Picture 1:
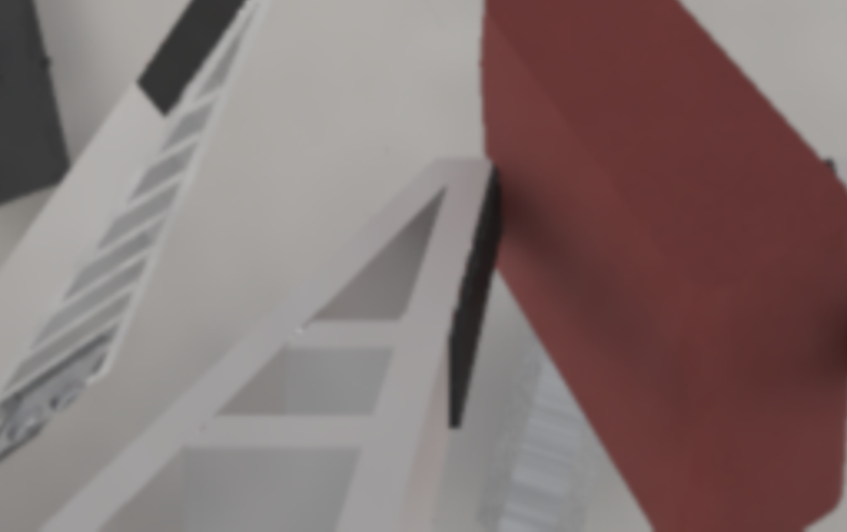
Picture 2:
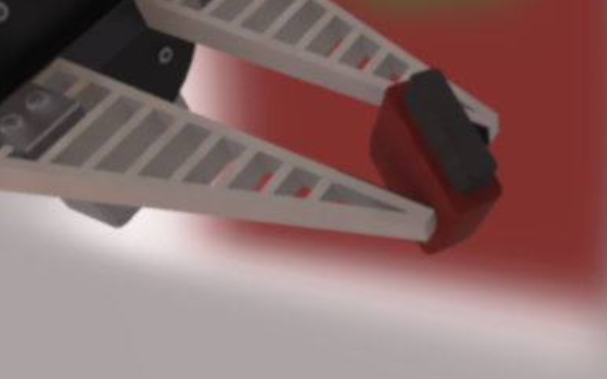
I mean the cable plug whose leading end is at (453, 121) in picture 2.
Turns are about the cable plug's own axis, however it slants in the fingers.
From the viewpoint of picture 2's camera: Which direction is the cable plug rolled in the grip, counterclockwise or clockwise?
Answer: clockwise
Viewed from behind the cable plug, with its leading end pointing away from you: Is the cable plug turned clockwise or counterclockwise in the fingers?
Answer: counterclockwise
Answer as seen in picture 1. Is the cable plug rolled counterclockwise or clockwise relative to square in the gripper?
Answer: counterclockwise
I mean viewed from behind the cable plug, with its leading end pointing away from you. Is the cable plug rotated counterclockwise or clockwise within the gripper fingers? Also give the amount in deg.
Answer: 31 degrees counterclockwise
